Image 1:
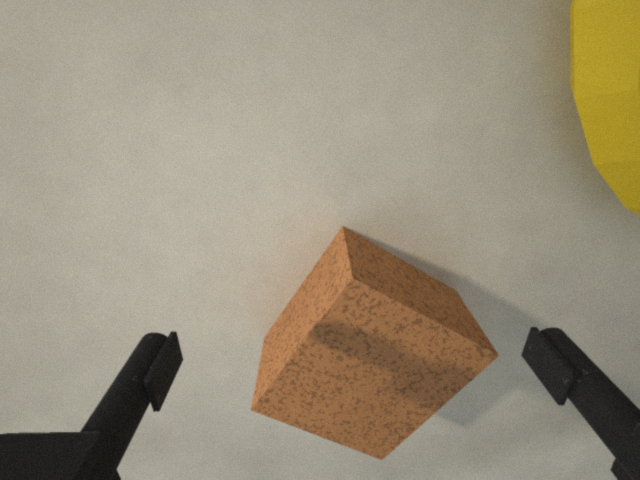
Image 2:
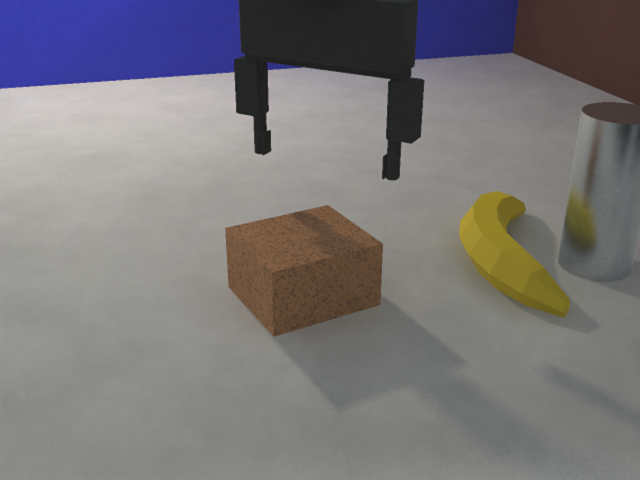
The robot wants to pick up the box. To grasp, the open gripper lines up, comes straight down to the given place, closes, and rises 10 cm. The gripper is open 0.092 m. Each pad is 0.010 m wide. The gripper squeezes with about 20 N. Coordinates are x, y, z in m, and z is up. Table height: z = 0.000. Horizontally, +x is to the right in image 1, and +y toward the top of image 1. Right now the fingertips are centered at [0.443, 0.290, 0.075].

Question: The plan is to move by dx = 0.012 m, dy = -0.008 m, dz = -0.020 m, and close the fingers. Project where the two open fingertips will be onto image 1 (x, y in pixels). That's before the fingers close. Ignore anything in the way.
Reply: [243, 319] and [519, 315]

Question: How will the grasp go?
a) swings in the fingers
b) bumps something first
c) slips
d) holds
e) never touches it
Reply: e

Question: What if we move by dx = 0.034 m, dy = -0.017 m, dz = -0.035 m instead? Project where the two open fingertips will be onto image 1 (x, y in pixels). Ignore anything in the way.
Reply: [310, 311] and [550, 309]

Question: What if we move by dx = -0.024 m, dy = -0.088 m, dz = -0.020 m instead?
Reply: [178, 467] and [391, 464]
